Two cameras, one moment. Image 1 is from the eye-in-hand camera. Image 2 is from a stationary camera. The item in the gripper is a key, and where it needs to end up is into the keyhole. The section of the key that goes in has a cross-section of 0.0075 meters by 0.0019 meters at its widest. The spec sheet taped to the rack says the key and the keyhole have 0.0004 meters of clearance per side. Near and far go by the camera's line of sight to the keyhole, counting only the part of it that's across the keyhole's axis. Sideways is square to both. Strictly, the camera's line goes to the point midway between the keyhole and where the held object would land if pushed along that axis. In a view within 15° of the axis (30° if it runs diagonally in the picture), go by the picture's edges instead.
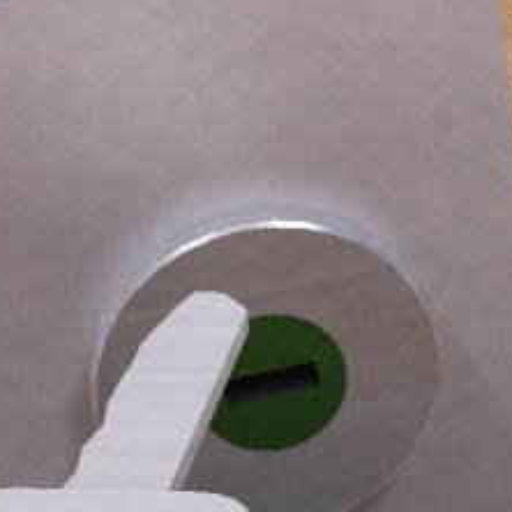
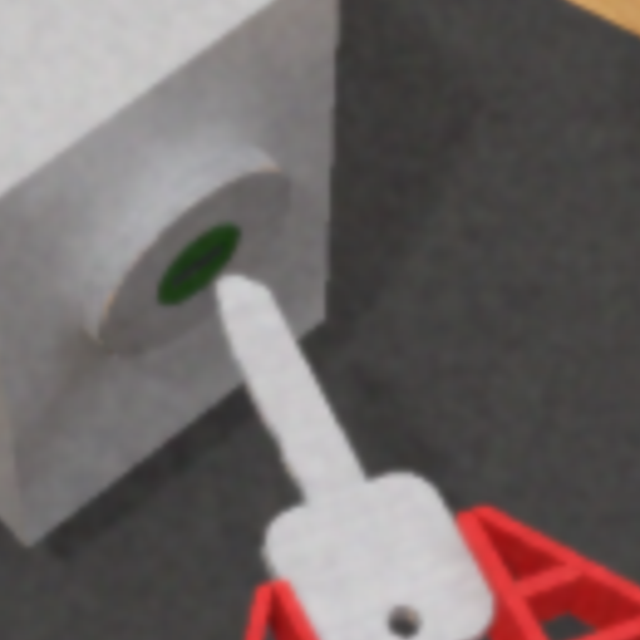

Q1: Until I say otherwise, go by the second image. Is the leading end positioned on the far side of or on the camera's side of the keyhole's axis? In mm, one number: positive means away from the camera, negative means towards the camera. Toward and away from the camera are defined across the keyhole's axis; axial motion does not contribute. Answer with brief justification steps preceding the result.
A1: The second image: leading end at [225, 281], keyhole at [198, 264]
The first image: leading end at [209, 302], keyhole at [271, 383]
Let g be the gap along the axis, d the offset away from the second image's camera, and s the offset to the right in the second image
s ≈ 0.9 mm
In the second image it looks 3.6 mm out along the axis: 0.92 g + 0.38 d = 3.6
In the first image it looks -7.6 mm out along the axis: 0.46 g + 0.85 d - 0.27 s = -7.6
Solving: g = 9.6 mm, d = -13.9 mm
Answer: -13.9
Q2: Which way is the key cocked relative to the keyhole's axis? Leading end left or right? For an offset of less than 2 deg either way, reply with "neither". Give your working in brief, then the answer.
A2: Leading end at [225, 281]
30 mm back along its center line: [336, 498]
If it were straight, that would be at [401, 459]
The difference has a component of 73.4 px left
At about 8.99 px/mm, that's 73.4 / 8.99 = 8.2 mm
Its tail end leans asin(8.2 / 30) = 16° that way, so its leading end points right
Answer: right
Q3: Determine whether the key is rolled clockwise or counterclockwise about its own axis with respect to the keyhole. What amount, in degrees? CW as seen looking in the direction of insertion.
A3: 7 deg clockwise
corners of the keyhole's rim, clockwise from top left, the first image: [222, 380], [315, 360], [320, 386], [227, 406]
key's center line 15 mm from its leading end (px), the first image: [164, 394]
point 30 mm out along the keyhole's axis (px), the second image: [365, 433]
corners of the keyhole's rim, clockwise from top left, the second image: [172, 278], [224, 239], [224, 250], [172, 289]
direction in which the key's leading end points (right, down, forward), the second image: [-0.39, -0.75, 0.53]
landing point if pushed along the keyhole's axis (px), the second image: [171, 226]
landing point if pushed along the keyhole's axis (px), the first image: [200, 256]
